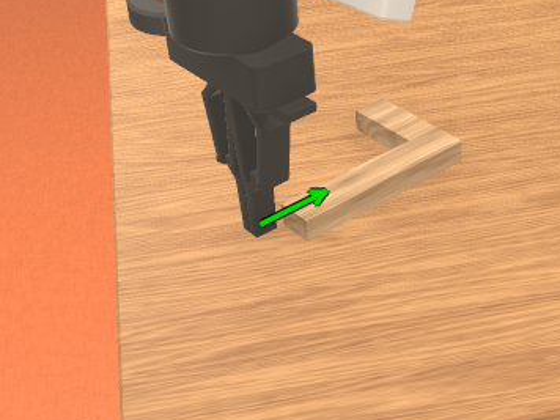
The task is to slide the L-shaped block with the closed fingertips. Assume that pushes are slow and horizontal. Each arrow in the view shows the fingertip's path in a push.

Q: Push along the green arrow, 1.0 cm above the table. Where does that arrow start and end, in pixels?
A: From (261, 223) to (325, 192)

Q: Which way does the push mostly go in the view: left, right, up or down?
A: right

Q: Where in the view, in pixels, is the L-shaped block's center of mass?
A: (382, 164)

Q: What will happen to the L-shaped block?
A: It slides along with almost no turn.
